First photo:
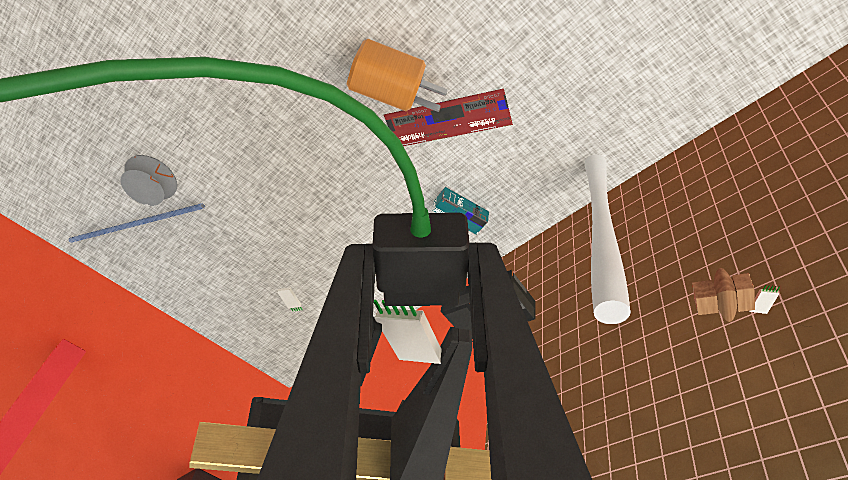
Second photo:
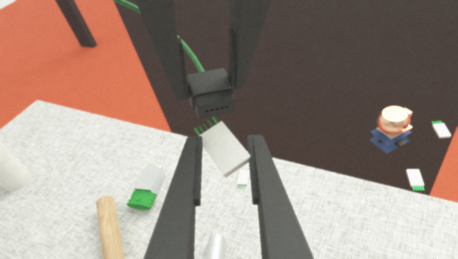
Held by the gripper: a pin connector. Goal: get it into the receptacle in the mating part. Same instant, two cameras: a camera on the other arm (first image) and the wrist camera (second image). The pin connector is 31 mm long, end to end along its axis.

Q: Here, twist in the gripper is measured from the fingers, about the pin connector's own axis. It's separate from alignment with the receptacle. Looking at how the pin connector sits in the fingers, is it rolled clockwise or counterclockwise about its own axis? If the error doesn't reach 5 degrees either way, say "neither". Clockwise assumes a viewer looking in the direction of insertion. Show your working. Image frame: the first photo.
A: Across its tip, its midline runs from [373, 300] to [410, 302]
Square in the fingers, that would run from [372, 304] to [410, 298]
So it's rolled about 15° counterclockwise
Answer: Counterclockwise
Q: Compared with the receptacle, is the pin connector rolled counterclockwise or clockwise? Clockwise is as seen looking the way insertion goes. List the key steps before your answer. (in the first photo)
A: Across its tip, its midline runs from [373, 300] to [410, 302]
Matched to the receptacle, that would run from [372, 304] to [410, 298]
So it's rolled about 15° counterclockwise
Answer: Counterclockwise
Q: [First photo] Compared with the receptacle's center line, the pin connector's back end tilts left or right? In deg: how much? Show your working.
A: Tip at [391, 301]
30 mm back along its center line: [421, 356]
If it were straight, that would be at [395, 358]
The difference has a component of 25.2 px right
At about 3.25 px/mm, that's 25.2 / 3.25 = 7.8 mm
Its back end leans asin(7.8 / 30) = 15° that way, so its tip points left
Answer: Right, 15 degrees
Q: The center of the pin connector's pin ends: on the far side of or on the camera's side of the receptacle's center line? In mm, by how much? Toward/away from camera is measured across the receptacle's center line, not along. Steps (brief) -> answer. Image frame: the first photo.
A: The first photo: tip at [391, 301], receptacle at [421, 291]
The second photo: tip at [203, 122], receptacle at [217, 109]
Let g be the gap along the axis, d the offset away from the first photo's camera, and s the offset to the right in the first photo
s ≈ -8.1 mm
In the first photo it looks 2.6 mm out along the axis: 0.6 g - 0.8 d - 0.03 s = 2.6
In the second photo it looks 3.7 mm out along the axis: 0.71 g + 0.68 d + 0.19 s = 3.7
Solving: g = 5.9 mm, d = 1.5 mm
Answer: Far side, 1.5 mm
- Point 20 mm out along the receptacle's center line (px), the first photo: [422, 333]
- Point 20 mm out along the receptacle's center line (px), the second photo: [228, 138]
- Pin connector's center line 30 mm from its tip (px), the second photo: [237, 166]
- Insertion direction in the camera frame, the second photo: [-0.28, -0.71, 0.65]
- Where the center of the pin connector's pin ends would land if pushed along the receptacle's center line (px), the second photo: [201, 114]
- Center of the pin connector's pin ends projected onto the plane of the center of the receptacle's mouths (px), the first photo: [390, 288]
